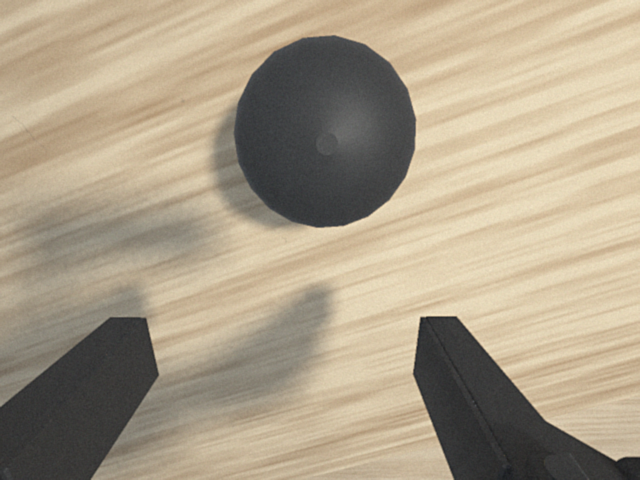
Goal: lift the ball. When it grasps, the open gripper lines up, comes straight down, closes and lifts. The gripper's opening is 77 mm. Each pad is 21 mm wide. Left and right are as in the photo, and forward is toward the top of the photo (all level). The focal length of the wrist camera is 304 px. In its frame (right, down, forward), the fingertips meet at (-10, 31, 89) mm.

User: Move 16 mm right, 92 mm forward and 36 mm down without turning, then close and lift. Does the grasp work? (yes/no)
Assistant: no

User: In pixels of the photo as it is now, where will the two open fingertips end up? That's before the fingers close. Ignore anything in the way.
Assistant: (210, 17) and (463, 17)
